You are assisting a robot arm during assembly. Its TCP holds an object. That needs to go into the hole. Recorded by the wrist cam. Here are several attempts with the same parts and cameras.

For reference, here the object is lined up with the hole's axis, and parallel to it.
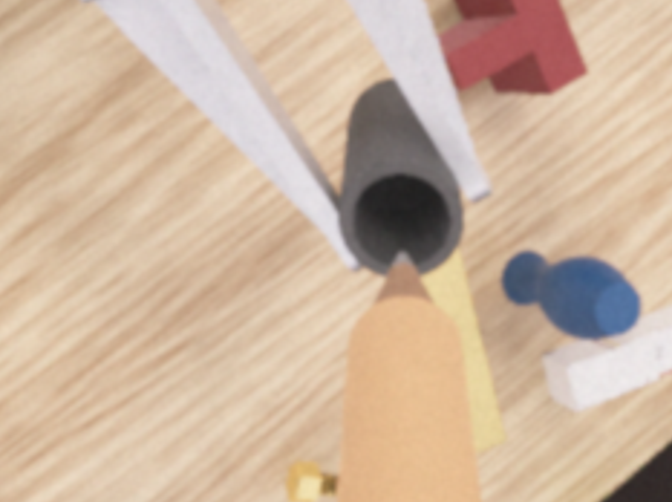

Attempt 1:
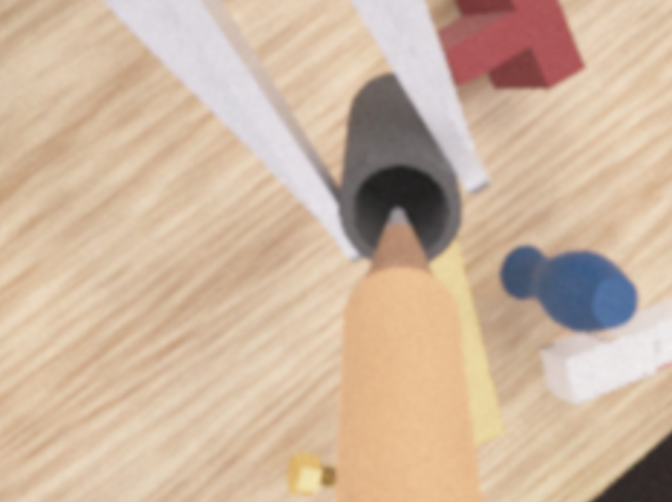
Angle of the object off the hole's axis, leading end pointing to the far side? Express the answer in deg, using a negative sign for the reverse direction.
-5
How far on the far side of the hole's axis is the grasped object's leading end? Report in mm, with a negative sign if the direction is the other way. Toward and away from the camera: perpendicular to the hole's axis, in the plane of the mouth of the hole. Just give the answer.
-8
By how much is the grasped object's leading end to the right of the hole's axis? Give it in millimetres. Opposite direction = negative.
-1
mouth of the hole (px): (400,212)
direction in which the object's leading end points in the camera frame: [-0.10, -0.58, 0.81]
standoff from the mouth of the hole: 23 mm

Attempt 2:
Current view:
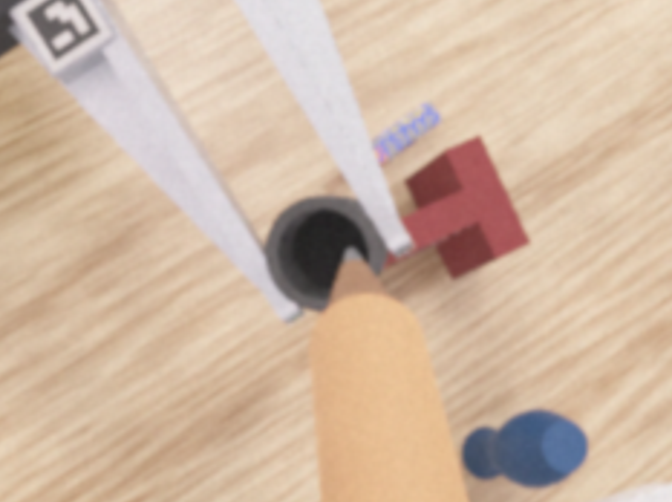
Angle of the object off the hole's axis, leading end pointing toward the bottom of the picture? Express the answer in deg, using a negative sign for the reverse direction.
-20
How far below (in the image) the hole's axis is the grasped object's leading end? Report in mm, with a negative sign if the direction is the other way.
-2
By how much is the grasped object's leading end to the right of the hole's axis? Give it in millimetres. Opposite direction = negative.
8
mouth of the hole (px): (323,254)
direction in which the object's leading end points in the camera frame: [-0.18, -0.51, 0.84]
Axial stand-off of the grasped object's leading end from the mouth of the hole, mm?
Unclear when looking along the axis: about 18 to 44 mm. A side view would settle it.

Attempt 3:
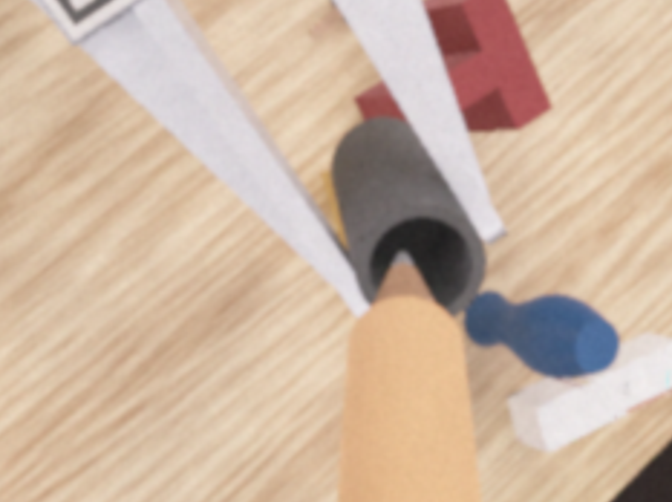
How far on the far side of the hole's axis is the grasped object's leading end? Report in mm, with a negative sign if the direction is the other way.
-4
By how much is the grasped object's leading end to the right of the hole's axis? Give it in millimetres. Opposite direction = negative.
-3
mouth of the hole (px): (421,267)
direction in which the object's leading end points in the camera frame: [-0.09, -0.51, 0.86]
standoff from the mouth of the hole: 2 mm

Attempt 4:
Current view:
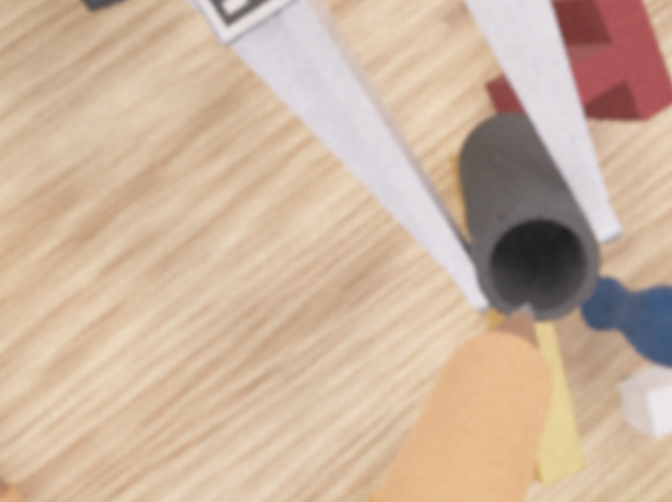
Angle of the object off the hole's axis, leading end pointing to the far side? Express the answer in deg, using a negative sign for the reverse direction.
9
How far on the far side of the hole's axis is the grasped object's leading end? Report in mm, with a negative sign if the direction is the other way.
3
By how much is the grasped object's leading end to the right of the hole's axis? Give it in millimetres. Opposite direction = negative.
-4
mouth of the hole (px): (538,266)
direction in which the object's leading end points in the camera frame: [0.14, -0.41, 0.90]
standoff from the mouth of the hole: 11 mm
